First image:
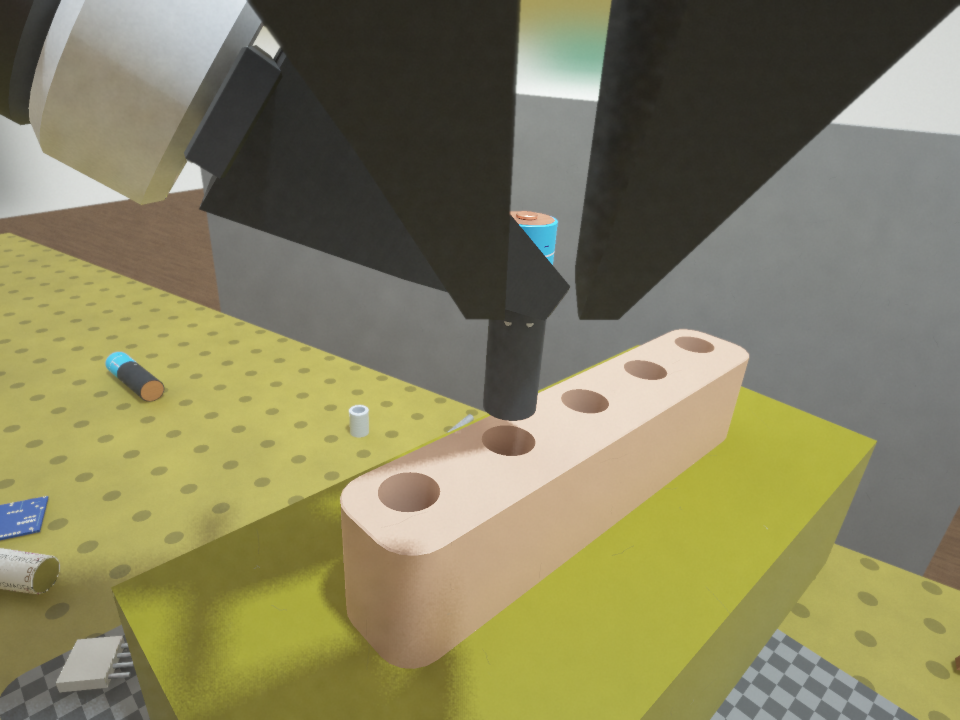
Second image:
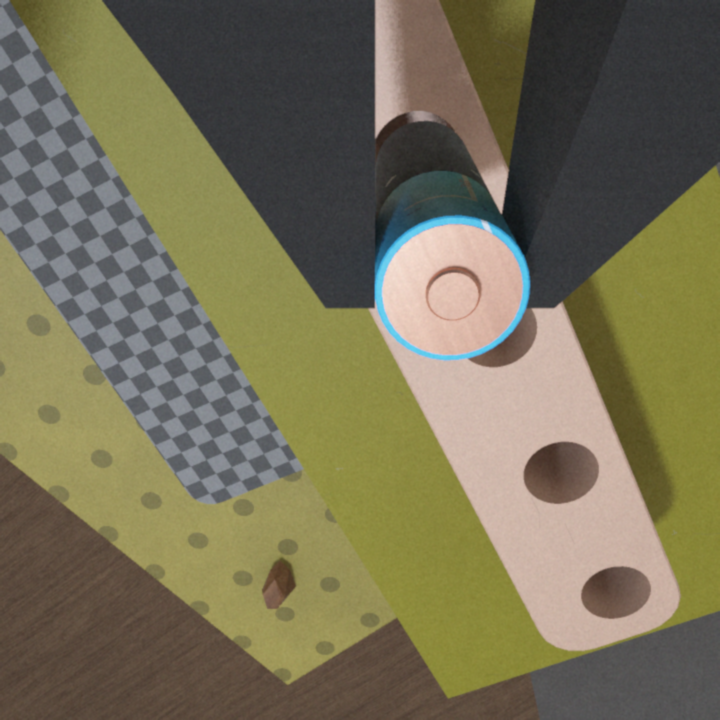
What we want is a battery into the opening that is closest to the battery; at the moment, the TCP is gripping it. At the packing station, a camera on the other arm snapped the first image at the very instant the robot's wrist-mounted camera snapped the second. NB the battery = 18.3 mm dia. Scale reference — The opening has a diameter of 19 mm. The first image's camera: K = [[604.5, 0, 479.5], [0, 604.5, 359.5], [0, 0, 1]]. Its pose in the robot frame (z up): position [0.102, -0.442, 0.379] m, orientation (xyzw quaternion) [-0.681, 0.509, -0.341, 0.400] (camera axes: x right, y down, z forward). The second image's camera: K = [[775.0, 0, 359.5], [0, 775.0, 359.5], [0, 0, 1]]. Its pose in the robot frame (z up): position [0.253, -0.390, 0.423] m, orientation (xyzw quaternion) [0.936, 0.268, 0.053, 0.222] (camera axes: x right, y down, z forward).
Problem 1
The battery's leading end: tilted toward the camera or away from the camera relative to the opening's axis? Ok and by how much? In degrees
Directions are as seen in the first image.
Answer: 0°
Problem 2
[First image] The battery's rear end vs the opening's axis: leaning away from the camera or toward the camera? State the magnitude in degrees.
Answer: 0°
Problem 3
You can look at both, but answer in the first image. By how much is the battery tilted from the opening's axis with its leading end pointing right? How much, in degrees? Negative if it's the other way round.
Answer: 0
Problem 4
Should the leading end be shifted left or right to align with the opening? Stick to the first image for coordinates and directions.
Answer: Right
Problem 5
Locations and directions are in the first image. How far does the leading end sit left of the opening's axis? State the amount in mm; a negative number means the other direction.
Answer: 1
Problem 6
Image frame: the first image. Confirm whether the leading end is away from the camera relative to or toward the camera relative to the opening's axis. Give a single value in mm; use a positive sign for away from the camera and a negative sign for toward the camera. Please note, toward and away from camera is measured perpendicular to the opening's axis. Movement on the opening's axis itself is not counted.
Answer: 0
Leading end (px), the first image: (509, 407)
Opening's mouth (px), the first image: (508, 440)
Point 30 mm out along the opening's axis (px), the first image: (515, 364)
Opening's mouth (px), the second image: (416, 158)
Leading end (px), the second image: (422, 169)
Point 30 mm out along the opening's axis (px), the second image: (424, 194)
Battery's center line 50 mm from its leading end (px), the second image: (442, 251)
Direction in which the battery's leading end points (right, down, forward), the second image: [0.02, -0.44, 0.90]
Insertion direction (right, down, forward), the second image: [0.02, -0.44, 0.90]
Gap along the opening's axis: 13 mm
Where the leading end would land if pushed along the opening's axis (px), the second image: (419, 155)
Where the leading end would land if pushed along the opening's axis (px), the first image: (506, 439)
